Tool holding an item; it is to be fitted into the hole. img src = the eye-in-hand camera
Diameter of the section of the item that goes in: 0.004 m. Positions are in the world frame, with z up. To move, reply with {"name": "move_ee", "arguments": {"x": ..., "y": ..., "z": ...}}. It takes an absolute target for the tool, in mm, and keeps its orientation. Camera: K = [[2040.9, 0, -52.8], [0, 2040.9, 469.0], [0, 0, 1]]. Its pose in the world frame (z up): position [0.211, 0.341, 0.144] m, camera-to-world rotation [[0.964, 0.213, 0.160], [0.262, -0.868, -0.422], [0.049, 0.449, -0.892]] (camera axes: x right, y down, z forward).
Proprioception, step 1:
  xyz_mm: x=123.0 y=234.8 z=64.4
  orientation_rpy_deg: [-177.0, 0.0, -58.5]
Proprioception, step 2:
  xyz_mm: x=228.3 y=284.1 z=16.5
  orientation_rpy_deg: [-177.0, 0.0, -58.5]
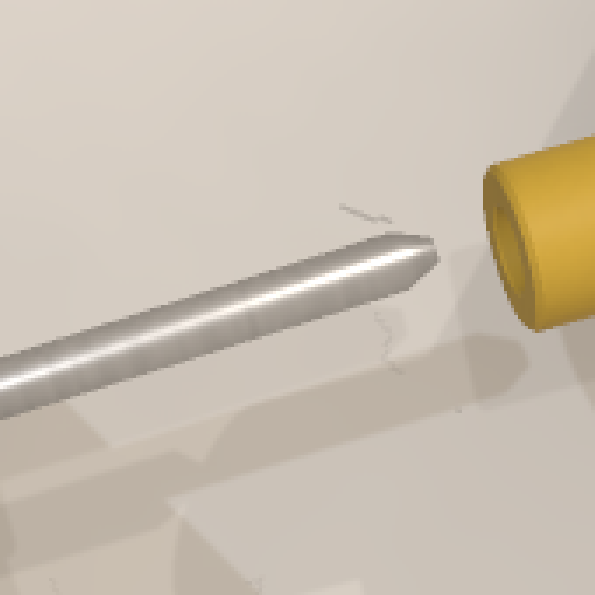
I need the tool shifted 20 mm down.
{"name": "move_ee", "arguments": {"x": 228.3, "y": 284.1, "z": -3.5}}
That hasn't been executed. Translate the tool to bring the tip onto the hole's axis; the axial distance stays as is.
{"name": "move_ee", "arguments": {"x": 228.3, "y": 284.0, "z": 19.6}}
